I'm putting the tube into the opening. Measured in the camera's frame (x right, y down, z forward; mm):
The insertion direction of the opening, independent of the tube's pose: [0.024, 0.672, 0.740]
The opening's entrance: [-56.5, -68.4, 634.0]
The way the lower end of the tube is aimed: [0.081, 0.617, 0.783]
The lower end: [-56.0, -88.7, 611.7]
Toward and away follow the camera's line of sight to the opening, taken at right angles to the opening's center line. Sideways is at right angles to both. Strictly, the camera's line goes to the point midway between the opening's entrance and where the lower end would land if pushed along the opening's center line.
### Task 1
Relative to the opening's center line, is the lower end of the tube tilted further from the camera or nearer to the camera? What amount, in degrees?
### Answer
4° further
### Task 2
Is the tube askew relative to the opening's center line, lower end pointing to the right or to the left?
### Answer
Right
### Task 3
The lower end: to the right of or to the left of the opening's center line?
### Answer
Right
